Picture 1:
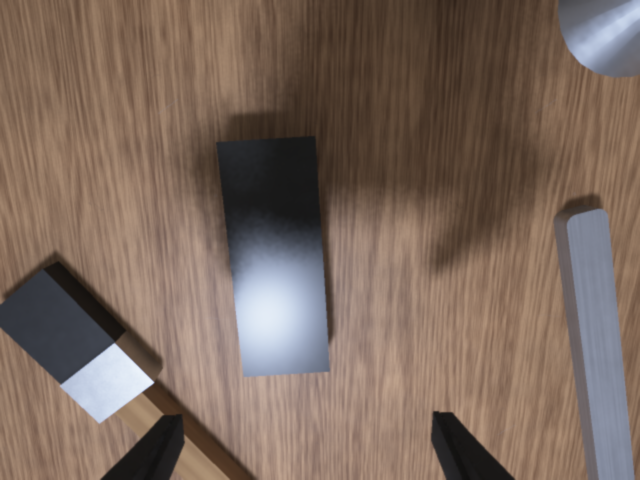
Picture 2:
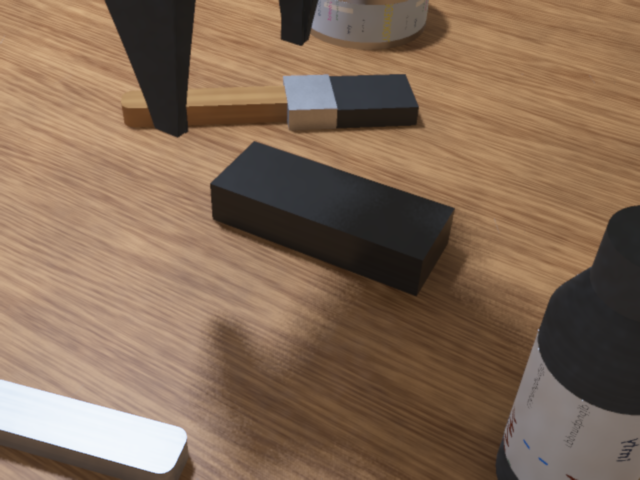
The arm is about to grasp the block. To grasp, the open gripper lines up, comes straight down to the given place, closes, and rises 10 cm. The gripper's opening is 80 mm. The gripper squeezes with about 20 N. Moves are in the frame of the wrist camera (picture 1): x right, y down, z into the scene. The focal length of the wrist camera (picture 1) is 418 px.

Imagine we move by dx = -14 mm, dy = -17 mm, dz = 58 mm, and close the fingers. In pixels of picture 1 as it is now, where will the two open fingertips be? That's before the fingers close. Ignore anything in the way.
[195, 334] and [368, 333]

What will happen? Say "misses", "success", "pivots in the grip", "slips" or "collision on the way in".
success

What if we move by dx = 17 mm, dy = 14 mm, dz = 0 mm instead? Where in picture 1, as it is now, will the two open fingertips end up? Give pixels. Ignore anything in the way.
[237, 470] and [484, 466]

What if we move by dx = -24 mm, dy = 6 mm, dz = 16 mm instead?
[132, 424] and [354, 421]

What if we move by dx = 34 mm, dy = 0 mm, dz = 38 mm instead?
[296, 386] and [489, 385]

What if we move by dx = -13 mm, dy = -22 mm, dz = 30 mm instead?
[174, 338] and [377, 337]

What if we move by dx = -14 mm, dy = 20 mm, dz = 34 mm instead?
[176, 438] and [373, 436]

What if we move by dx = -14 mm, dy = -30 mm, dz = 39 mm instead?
[180, 313] and [373, 312]
